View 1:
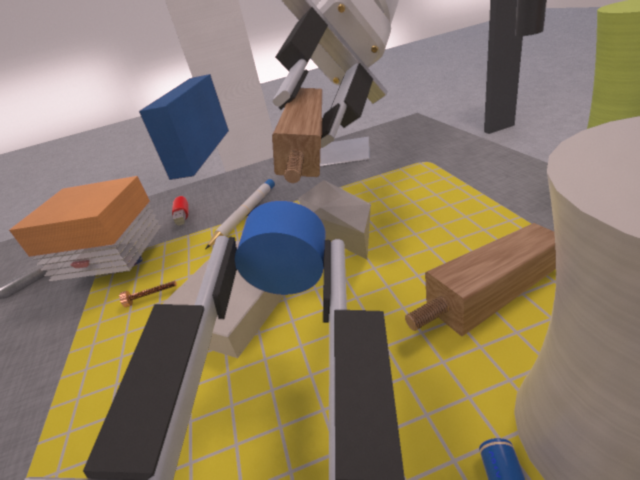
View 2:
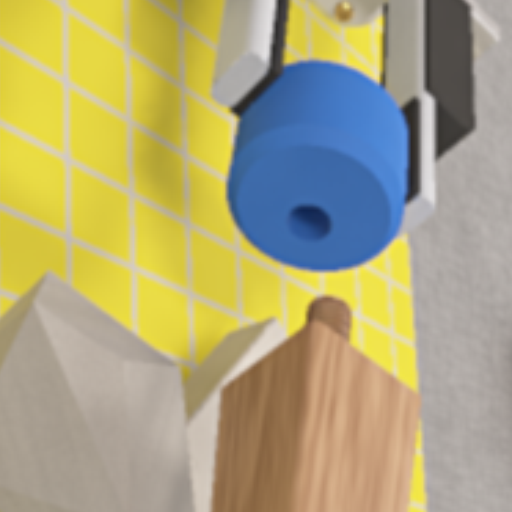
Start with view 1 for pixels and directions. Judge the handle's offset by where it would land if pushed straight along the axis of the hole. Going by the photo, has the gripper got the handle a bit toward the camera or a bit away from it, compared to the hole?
A bit toward the camera, 9 mm.
